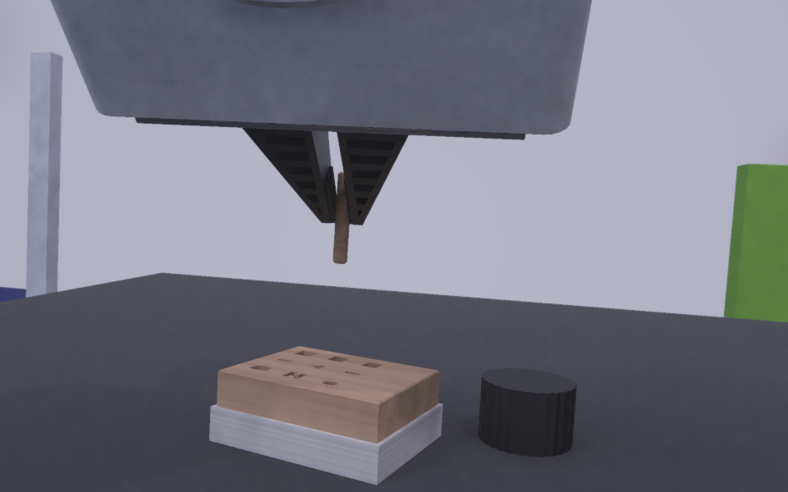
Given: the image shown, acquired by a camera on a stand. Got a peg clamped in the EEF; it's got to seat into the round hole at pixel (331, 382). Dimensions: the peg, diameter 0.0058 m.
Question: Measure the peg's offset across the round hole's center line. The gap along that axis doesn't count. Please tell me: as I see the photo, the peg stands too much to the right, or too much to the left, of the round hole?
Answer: Too much to the right
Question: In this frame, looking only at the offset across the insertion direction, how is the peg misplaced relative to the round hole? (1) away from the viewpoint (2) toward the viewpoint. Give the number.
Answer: 1
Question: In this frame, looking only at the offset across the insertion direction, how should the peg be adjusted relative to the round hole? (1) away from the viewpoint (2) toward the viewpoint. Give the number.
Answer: 2
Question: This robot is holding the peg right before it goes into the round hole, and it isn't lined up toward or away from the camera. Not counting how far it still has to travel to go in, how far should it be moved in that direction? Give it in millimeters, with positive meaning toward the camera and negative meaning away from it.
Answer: +17 mm
